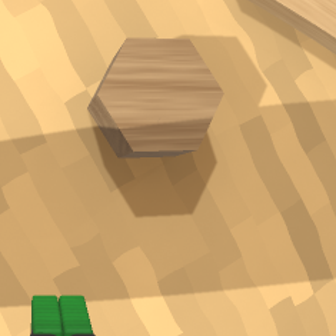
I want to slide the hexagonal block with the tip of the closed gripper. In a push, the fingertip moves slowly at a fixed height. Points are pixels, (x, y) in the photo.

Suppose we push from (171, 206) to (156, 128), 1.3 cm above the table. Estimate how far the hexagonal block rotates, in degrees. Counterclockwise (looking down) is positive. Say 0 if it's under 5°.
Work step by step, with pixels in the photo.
In the photo, it goes mostly up.
The center of mass is at (152, 100).
The push's line passes through the center of mass.
Pushing up, through the center of mass, slides it with almost no turn.
Answer: 0
